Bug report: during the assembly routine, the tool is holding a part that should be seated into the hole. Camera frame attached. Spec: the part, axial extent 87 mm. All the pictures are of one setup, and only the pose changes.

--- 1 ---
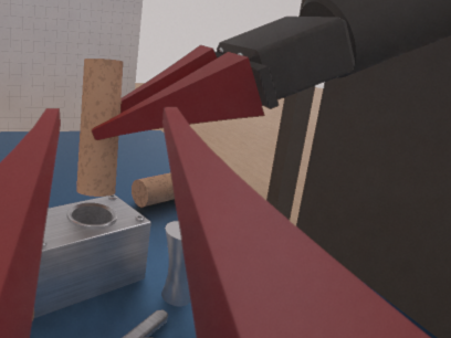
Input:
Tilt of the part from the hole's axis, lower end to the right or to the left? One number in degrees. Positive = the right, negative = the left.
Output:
+1
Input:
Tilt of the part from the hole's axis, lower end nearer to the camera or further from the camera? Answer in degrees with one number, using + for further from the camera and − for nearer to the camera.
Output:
-11
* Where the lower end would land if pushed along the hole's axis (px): (94, 212)

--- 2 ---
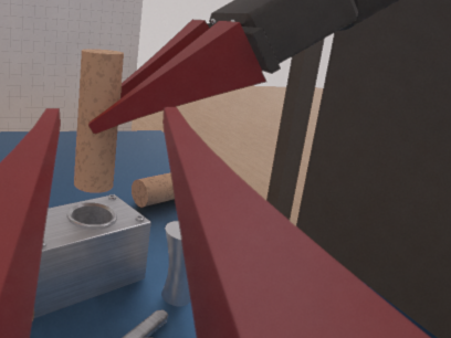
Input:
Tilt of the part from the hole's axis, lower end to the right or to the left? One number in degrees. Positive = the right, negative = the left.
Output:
0
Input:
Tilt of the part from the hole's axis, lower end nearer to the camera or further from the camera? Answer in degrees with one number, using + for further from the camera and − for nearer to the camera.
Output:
0
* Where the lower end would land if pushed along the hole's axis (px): (91, 213)
